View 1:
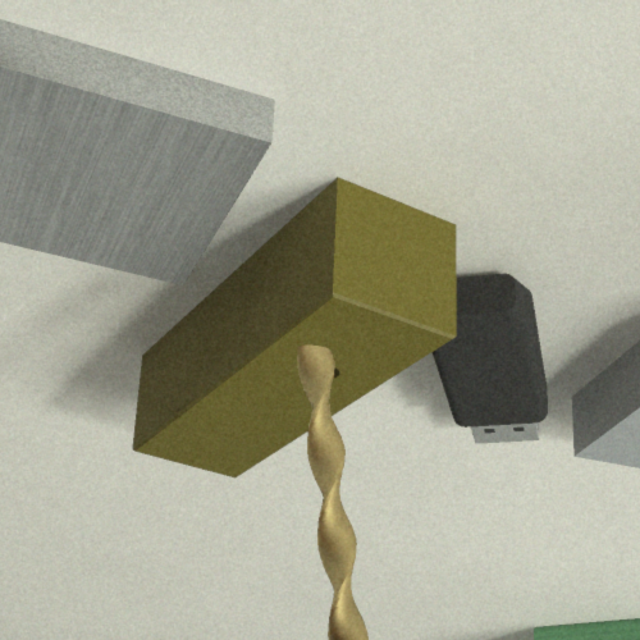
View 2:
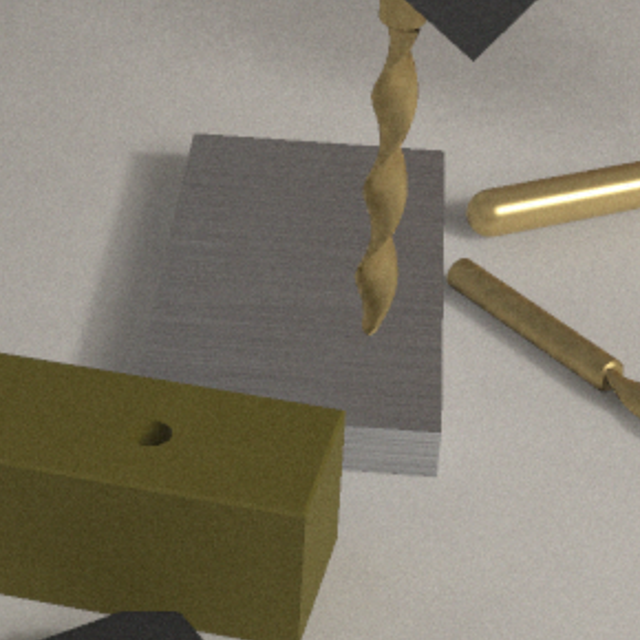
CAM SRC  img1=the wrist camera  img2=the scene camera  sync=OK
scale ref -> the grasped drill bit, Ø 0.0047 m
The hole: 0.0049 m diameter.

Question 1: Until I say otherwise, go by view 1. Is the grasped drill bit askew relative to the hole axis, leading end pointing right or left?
left

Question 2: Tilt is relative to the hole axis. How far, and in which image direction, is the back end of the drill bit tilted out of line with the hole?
9° to the right
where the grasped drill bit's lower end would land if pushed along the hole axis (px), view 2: [365, 394]
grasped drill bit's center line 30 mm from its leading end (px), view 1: [341, 576]
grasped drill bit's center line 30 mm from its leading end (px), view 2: [394, 97]
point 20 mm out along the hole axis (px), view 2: [150, 276]
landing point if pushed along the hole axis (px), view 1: [317, 282]

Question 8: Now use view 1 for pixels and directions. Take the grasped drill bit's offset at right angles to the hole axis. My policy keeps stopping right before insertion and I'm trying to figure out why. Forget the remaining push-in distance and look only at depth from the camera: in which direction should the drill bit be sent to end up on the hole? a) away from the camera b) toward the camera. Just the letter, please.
a

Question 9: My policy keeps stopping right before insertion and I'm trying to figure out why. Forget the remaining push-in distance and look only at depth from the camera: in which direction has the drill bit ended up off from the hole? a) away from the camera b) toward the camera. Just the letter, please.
b
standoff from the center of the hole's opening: 9.9 mm

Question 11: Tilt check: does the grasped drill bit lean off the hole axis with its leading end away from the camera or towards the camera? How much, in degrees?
towards, 2°

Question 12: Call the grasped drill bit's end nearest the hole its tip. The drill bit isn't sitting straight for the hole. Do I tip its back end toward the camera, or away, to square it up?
Toward
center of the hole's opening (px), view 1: [323, 372]
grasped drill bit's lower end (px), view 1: [314, 349]
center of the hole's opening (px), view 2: [150, 433]
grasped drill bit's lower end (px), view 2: [371, 321]
